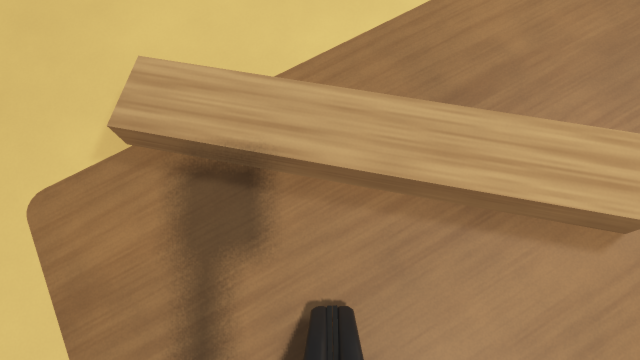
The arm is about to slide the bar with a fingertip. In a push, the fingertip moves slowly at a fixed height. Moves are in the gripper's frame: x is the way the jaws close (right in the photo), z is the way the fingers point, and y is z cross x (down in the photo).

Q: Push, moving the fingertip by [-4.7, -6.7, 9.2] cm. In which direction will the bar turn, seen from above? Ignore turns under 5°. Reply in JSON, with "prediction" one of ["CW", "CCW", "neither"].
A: {"prediction": "CW"}

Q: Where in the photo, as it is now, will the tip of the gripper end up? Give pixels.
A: [221, 44]

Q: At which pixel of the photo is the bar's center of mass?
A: [368, 139]

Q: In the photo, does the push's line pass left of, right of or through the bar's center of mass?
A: Left of it

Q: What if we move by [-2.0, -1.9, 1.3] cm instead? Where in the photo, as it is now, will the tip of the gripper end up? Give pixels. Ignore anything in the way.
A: [271, 243]
